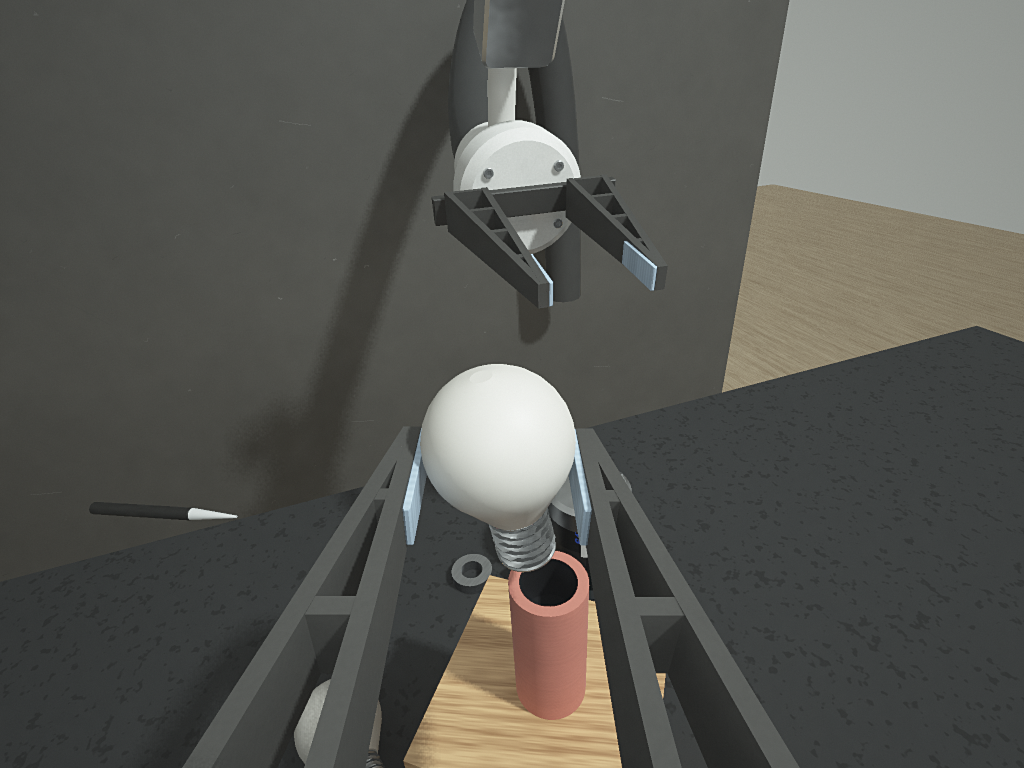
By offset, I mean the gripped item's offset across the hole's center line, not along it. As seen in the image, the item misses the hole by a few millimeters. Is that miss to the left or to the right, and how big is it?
To the left, 5 mm
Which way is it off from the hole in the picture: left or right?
Left
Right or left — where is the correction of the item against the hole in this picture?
Right
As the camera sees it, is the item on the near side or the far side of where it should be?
the near side
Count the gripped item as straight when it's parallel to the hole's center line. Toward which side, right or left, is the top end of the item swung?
left
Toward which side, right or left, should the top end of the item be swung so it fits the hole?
right
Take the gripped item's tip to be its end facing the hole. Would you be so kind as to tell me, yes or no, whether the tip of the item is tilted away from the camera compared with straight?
Yes
